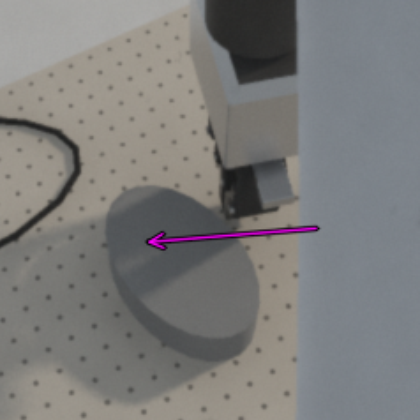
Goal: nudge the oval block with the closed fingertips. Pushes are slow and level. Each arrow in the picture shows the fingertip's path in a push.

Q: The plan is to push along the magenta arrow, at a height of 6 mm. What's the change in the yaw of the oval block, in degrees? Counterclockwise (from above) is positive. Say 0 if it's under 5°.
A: 40
